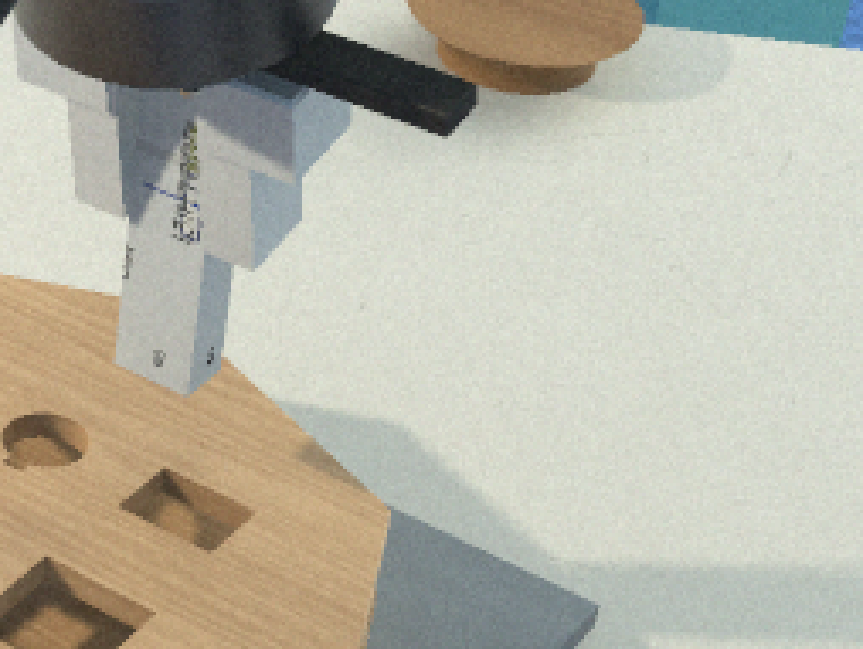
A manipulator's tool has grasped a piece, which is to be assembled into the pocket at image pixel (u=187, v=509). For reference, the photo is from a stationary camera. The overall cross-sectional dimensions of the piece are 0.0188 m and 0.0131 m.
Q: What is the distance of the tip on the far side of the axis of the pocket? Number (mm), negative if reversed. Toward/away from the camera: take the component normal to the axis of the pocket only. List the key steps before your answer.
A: Tip at (167, 366), pocket at (187, 509)
Gap along the axis ≈ 24.0 mm
Pushed straight in, it lands at (157, 454)
Its miss has a component of 50.6 px further from the camera
Scale that way ≈ 2.82 px/mm
Offset = 50.6 / 2.82 = 17.9 mm
Final answer: 17.9
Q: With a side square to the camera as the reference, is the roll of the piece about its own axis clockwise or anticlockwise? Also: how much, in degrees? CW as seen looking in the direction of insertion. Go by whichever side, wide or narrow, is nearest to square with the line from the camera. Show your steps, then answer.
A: Across its tip, its midline runs from (131, 350) to (204, 383)
Square to the camera, that would run from (123, 361) to (211, 371)
So it's rolled about 30° clockwise
Final answer: Clockwise, 30°
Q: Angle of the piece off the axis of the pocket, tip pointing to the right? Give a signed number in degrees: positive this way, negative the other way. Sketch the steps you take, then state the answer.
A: Tip at (167, 366)
50 mm back along its center line: (189, 171)
If it were straight, that would be at (189, 171)
The difference has a component of 0.0 px to the left
At about 4.88 px/mm, that's 0.0 / 4.88 = 0.0 mm
Its upper end leans asin(0.0 / 50) = 0° that way
Final answer: 0
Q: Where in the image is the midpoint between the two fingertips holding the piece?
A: (188, 209)
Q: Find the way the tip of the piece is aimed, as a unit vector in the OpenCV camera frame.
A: [-0.02, 0.82, 0.57]
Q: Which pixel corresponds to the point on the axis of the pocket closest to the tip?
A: (198, 420)
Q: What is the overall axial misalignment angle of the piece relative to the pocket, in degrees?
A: 0°
